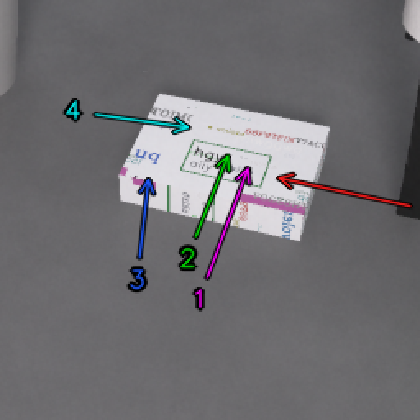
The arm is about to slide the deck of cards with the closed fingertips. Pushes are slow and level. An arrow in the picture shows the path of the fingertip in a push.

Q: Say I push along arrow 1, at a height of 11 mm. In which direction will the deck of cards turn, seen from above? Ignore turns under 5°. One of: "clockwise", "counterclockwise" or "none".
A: counterclockwise
